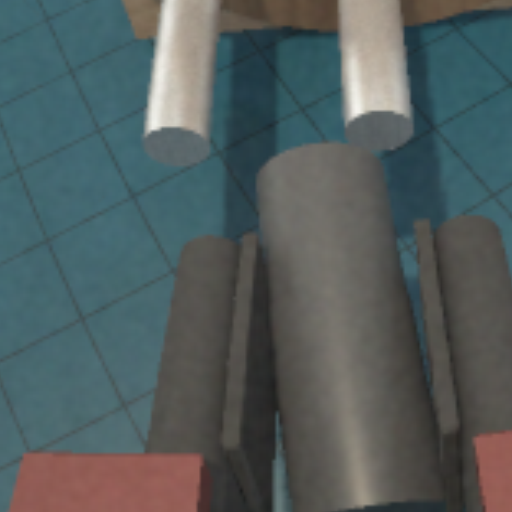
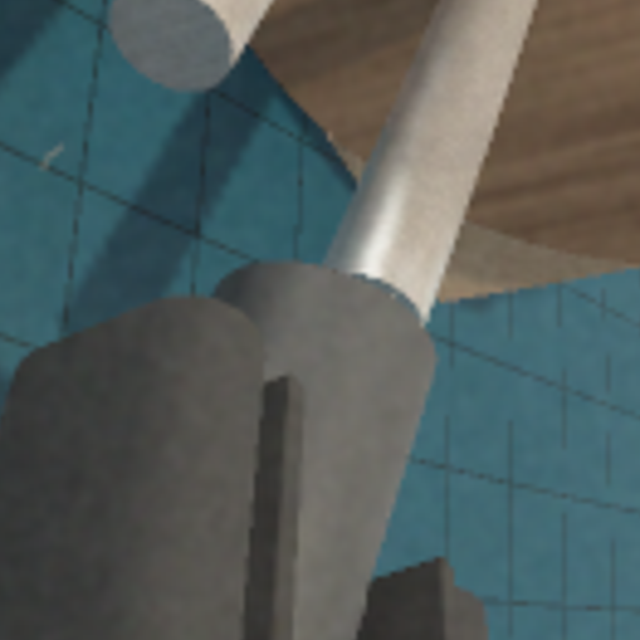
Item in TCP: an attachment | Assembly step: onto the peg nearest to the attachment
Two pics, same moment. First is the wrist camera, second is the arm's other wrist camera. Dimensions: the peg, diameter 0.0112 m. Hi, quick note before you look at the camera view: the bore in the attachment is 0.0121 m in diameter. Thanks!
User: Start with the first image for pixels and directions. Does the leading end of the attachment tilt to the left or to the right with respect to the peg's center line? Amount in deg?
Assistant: 4.8° left
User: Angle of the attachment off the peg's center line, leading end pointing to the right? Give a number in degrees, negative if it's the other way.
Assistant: -4.8
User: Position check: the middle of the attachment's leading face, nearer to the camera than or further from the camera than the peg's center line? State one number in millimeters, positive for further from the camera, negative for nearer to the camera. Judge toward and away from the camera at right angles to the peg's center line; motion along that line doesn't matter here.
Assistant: -4.8
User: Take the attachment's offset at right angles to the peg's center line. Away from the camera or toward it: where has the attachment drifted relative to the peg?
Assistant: Toward it
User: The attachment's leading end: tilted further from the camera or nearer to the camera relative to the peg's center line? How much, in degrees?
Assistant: 1.0° nearer
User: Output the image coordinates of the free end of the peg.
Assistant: x=379, y=131
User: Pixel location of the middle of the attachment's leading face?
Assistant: x=320, y=177
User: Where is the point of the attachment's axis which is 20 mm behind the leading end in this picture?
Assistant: x=337, y=297
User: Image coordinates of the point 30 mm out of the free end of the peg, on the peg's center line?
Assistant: x=394, y=298
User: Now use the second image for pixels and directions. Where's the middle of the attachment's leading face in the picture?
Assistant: x=323, y=333
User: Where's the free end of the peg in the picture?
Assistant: x=365, y=314
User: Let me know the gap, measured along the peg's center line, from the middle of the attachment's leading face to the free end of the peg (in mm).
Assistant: 11.5
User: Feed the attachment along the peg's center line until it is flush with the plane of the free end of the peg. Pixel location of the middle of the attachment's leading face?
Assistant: x=364, y=236
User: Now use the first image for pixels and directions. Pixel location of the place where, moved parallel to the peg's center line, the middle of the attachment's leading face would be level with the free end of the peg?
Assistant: x=318, y=116
